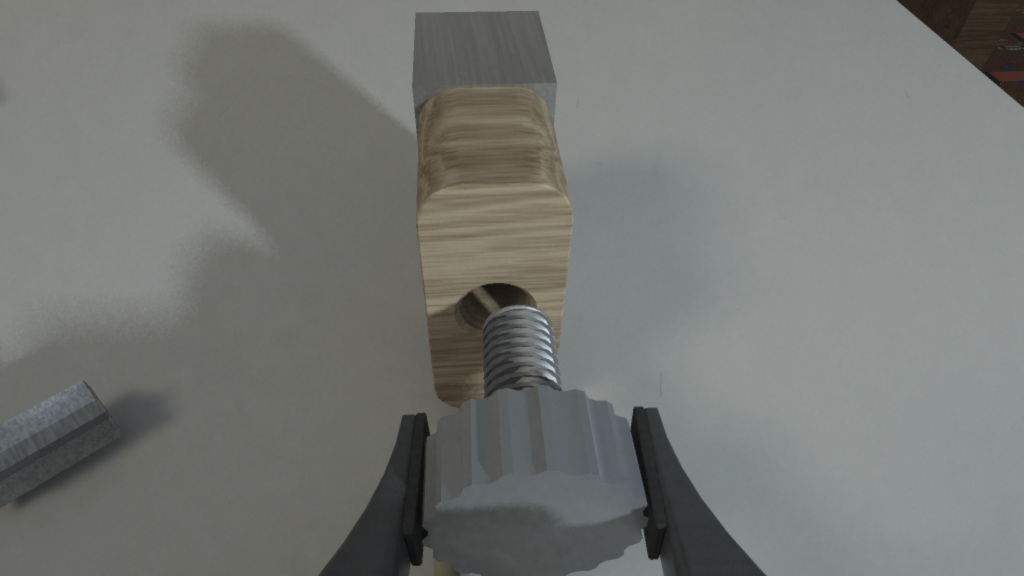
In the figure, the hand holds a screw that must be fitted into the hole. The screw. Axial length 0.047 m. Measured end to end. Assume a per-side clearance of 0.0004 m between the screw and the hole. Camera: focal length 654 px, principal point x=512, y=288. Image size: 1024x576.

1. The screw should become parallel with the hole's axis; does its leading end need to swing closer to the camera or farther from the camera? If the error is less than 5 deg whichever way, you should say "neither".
neither
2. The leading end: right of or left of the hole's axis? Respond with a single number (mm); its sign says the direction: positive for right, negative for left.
4.4
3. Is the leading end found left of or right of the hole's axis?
Right
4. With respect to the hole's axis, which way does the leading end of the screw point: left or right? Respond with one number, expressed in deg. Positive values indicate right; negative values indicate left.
1
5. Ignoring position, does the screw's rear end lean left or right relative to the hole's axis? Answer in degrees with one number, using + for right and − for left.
-1
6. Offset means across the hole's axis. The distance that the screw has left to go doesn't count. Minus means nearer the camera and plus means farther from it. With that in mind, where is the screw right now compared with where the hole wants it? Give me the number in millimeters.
-2.9 mm
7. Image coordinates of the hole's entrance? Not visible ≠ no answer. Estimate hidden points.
x=495, y=312
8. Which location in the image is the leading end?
x=517, y=328
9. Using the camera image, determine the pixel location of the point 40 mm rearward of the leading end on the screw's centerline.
x=532, y=494
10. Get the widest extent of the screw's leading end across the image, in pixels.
66 px
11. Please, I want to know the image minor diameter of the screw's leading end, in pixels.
45 px
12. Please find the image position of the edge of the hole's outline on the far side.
x=498, y=335
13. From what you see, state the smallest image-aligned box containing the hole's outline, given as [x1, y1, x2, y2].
[459, 286, 531, 335]
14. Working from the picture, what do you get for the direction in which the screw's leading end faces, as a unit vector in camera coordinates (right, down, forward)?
[-0.06, -0.68, 0.73]
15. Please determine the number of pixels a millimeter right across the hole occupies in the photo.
4.3
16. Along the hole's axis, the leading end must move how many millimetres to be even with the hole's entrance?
8.0 mm
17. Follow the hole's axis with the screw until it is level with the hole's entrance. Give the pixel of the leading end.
x=514, y=301
